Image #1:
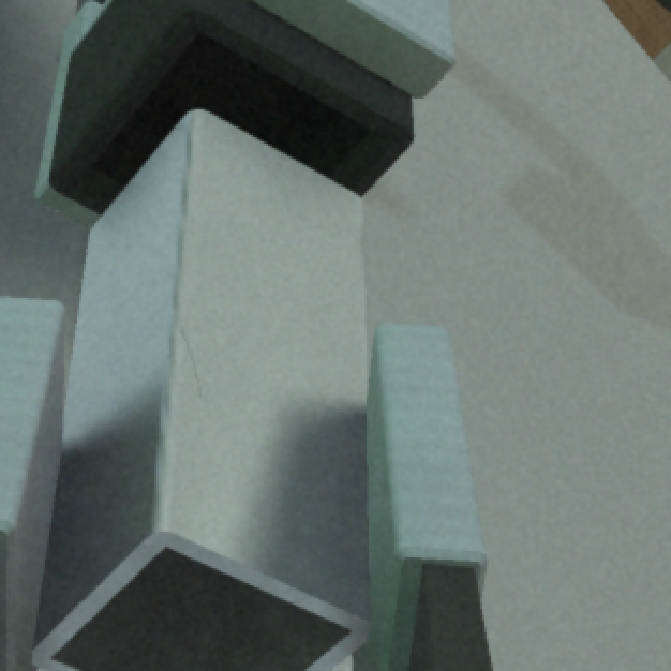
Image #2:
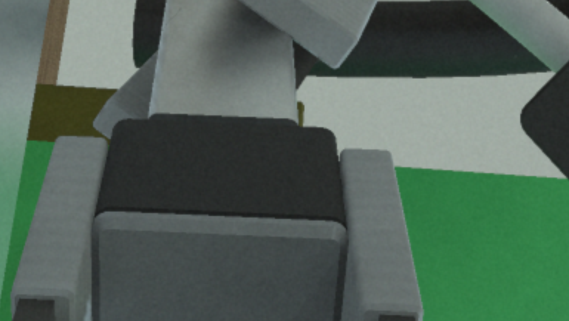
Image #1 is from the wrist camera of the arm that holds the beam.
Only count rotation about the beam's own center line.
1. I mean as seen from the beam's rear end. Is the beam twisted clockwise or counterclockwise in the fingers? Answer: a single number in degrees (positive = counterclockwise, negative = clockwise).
-30.7
